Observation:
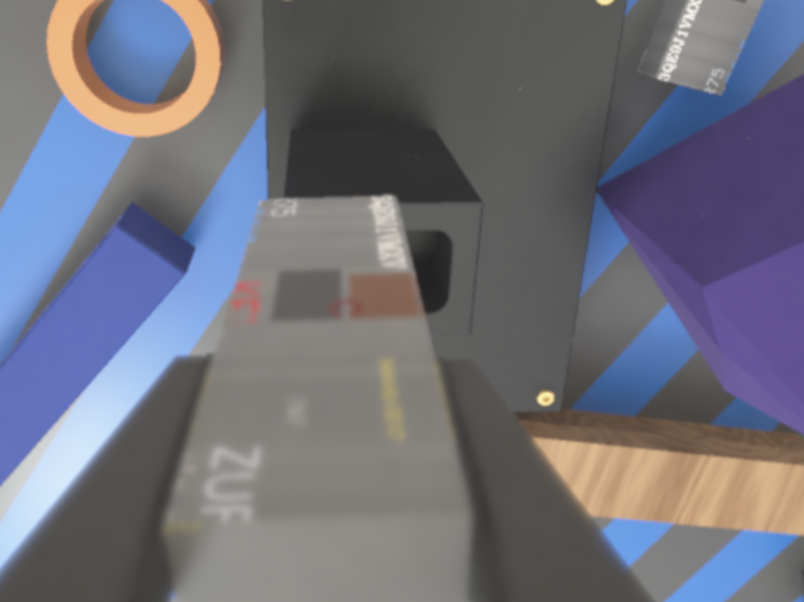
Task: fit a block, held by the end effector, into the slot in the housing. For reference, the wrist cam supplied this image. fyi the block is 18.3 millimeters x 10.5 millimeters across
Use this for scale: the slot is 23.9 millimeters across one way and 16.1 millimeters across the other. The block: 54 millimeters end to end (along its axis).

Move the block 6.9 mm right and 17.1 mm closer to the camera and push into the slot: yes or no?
No. That move goes the wrong way. Turn the block 2° clockwise, as seen from its back end. Shift the block 6.9 mm right and 17.1 mm farther from the camera. Then slide it straight in.
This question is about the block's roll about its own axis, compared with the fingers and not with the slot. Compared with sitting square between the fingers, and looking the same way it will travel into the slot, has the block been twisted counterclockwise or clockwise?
counterclockwise
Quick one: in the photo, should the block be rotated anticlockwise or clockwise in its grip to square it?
It should be rotated clockwise in its grip.
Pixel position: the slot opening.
x=381, y=273
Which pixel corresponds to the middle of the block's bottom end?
x=329, y=234
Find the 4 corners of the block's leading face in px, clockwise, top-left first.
x=258, y=199, x=397, y=195, x=397, y=267, x=263, y=271
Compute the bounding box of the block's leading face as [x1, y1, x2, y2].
[258, 195, 397, 271]
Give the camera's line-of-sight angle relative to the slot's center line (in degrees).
27°
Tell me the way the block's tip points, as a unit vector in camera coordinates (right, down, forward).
[-0.02, -0.37, 0.93]
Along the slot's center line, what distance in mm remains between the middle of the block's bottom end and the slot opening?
20.0 mm
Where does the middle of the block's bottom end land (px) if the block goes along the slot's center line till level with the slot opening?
x=325, y=185
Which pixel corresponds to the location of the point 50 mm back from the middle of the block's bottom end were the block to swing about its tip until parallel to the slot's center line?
x=348, y=525
